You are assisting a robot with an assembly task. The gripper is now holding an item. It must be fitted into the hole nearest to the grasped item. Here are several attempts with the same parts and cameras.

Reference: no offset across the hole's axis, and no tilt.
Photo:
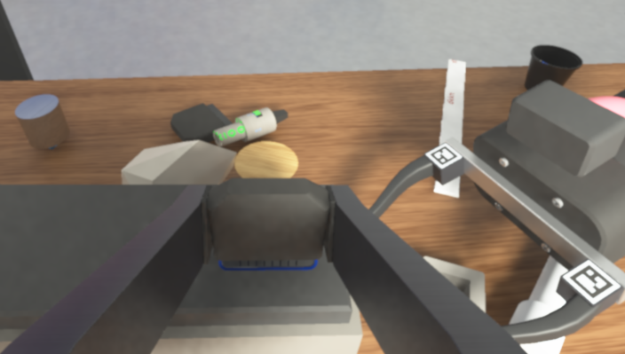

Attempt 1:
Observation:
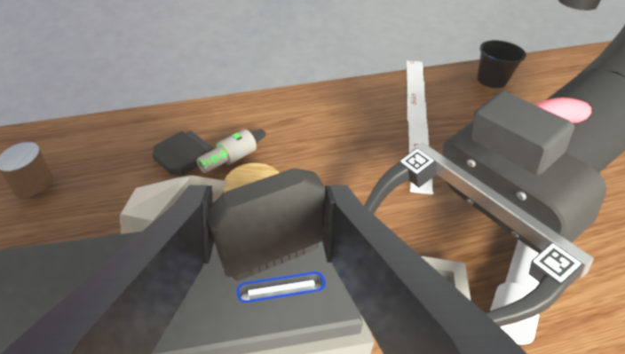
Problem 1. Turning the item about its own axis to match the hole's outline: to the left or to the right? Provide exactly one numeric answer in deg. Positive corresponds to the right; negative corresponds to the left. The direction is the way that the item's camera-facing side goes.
-13
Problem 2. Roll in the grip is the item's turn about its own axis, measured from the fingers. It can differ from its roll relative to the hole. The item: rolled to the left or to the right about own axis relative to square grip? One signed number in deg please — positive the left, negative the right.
-21
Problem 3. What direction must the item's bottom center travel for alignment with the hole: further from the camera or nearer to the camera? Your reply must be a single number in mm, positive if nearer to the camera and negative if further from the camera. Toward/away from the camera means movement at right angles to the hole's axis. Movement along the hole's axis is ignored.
-2
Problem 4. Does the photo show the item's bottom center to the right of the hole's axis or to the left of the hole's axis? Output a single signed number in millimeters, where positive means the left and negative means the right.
2

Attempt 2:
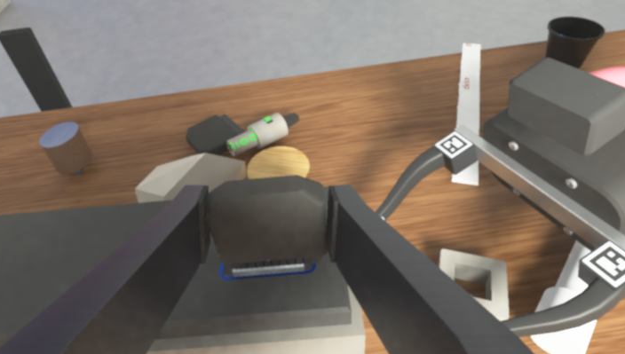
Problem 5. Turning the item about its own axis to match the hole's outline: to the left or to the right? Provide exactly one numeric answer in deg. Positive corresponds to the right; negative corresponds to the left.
0
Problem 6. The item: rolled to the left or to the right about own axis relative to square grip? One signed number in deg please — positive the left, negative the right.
0
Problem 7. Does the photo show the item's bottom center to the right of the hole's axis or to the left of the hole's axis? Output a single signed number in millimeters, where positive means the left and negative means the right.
-4

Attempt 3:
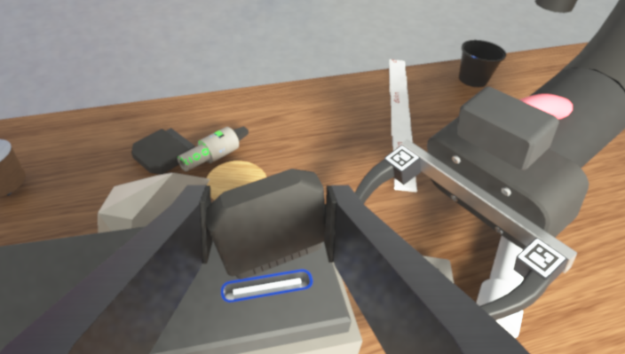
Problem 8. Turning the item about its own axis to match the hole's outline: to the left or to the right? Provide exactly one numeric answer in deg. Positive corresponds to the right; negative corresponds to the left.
-8
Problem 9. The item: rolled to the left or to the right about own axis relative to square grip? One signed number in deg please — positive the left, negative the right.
-18
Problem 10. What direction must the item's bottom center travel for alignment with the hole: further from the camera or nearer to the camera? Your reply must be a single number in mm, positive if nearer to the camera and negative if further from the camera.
1
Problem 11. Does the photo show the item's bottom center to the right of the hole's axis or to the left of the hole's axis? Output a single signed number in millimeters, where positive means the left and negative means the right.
-4

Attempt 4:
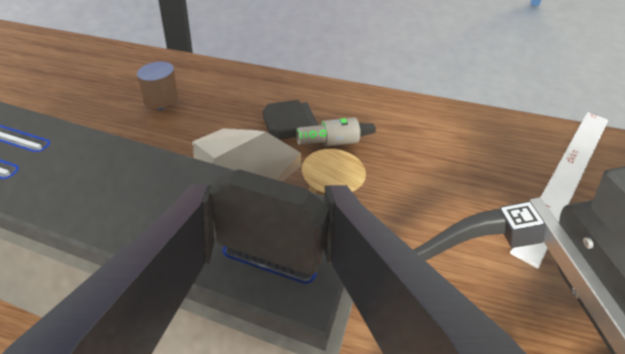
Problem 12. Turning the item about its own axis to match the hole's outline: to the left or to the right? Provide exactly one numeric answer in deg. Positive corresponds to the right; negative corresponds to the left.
0
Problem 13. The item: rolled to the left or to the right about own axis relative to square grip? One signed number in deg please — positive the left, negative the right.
22
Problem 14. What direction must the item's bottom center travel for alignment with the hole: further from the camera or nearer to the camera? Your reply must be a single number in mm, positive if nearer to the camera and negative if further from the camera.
0
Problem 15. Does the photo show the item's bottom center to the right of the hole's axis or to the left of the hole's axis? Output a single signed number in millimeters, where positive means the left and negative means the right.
0

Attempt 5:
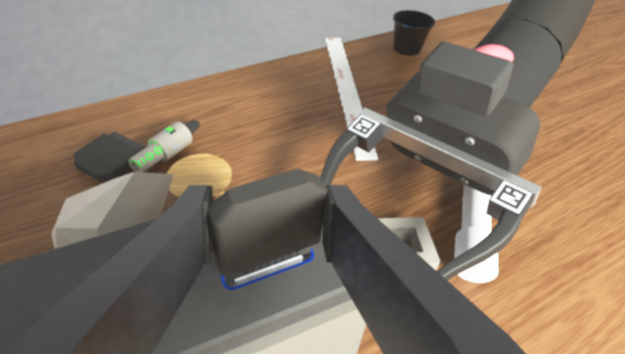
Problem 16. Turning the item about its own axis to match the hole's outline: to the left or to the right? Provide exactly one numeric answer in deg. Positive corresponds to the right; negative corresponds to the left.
0
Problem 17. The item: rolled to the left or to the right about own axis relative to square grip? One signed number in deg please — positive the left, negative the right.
-22
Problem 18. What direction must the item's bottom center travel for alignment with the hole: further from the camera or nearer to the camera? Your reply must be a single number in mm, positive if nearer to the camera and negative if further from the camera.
0
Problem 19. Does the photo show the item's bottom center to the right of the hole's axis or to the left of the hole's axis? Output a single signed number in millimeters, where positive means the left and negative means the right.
0

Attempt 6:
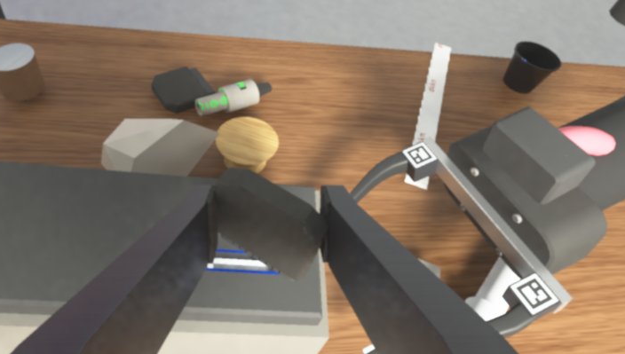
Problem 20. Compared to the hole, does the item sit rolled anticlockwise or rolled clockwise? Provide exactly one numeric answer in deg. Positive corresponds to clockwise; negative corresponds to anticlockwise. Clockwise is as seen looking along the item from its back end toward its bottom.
31
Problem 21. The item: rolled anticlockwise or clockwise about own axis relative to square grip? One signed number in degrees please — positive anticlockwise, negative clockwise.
-32
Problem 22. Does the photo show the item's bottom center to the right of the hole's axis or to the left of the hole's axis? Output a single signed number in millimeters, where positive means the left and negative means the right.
-4

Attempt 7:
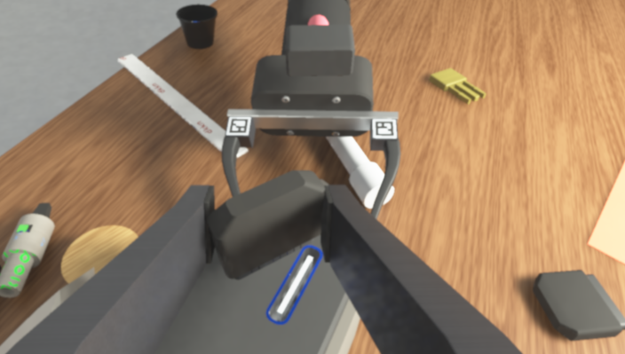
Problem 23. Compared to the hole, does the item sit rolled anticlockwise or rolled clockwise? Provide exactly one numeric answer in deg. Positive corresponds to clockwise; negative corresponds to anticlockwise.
34
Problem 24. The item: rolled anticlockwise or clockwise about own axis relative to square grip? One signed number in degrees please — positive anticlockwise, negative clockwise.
27
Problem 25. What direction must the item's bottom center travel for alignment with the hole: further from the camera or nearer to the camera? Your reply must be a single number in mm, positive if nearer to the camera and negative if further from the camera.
4
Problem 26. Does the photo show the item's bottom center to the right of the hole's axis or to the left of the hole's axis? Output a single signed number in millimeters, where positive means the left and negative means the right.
9
